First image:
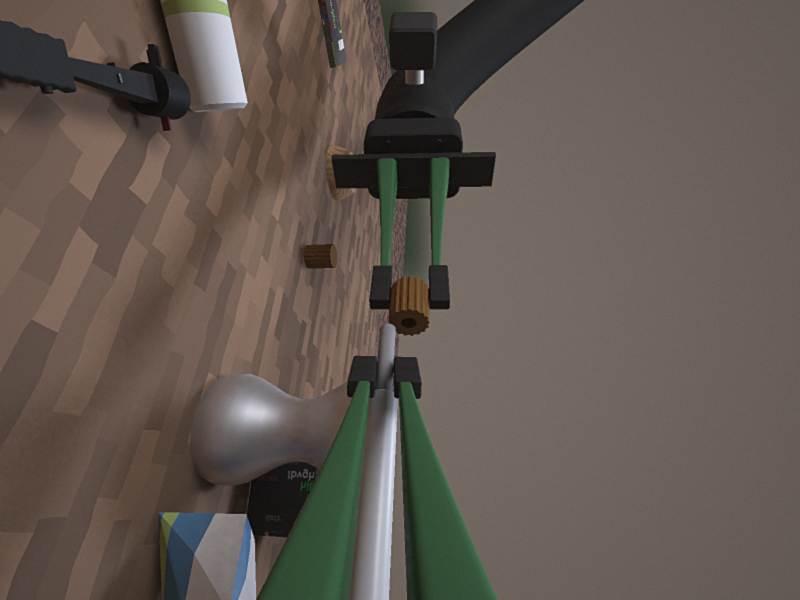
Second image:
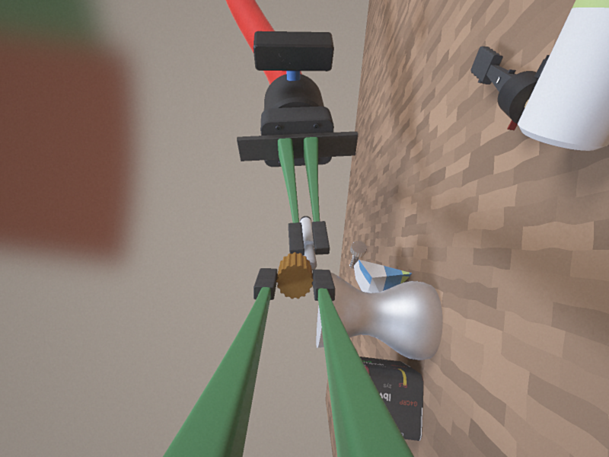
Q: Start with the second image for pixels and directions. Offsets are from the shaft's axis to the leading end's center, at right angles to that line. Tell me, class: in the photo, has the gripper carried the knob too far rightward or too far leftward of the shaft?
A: It has carried it too far leftward.
